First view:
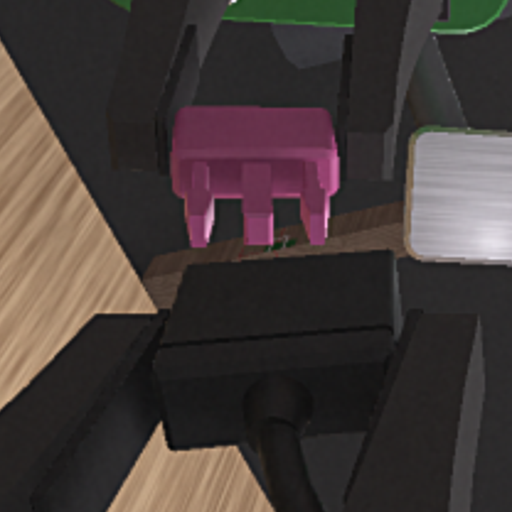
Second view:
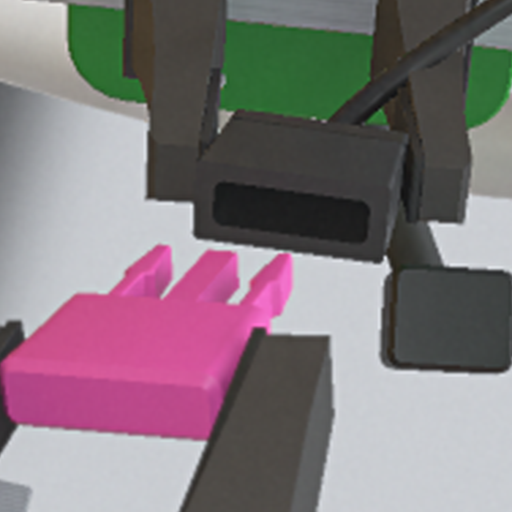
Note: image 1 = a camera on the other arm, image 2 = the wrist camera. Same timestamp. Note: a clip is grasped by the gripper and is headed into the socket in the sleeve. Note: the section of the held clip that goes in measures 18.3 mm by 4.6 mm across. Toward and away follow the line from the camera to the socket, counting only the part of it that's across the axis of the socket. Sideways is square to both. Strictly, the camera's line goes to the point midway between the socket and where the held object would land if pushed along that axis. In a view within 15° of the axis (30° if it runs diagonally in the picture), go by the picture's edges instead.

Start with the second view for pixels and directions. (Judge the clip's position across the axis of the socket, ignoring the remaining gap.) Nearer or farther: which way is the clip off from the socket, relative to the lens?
Farther
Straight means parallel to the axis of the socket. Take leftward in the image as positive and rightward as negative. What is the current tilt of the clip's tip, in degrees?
-6°
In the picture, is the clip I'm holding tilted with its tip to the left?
No
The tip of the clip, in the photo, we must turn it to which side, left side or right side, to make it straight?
left
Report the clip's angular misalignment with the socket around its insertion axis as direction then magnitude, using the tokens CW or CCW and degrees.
CCW 7
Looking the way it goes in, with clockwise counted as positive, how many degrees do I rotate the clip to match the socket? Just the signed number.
+7
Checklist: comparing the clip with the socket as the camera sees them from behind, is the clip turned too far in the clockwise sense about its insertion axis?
No
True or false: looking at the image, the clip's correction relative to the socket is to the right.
True
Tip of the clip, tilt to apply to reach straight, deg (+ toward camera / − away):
-3°
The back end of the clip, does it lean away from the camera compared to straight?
Yes
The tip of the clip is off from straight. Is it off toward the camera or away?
toward
